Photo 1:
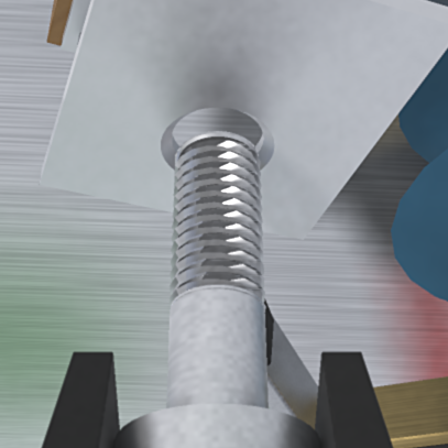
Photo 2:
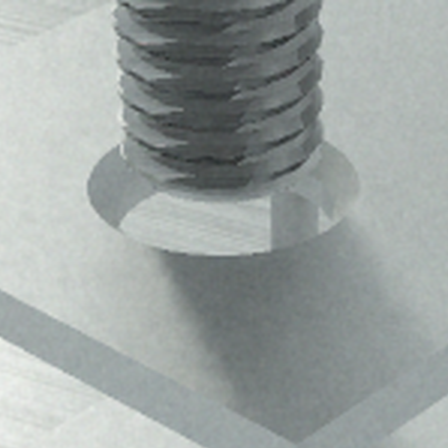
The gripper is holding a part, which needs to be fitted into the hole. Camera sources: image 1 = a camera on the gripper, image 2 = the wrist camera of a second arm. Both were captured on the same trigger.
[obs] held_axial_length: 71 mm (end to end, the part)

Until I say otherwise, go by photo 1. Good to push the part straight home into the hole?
Yes. It's lined up and straight, so slide it straight in.
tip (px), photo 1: (217, 157)
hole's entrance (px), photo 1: (217, 147)
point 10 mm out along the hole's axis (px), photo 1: (217, 189)
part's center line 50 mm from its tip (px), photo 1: (217, 409)
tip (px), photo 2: (222, 155)
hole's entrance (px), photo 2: (223, 183)
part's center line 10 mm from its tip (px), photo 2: (217, 29)
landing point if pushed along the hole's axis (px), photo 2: (223, 183)
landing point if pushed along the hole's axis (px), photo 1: (217, 147)
